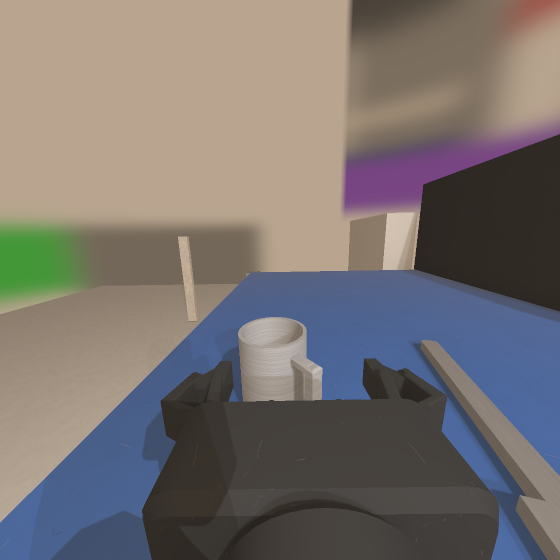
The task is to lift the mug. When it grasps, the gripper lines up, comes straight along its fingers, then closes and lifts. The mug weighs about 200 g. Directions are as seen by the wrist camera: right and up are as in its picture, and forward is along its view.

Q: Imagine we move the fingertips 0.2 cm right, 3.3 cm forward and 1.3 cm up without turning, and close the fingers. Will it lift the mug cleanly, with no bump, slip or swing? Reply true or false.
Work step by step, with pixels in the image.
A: Open fingertips: (242, 343) and (350, 341)
Their height above the table: 9.1 cm
Way in: clear.
The fingers overlap it by 0.7 cm from their tips.
They meet a corner or a slope.
That's too steep for friction to hold.
Answer: false

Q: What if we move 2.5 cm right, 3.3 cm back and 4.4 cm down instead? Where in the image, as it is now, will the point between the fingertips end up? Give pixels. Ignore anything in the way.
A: (343, 467)

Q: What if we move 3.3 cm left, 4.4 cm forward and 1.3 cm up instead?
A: (260, 339)
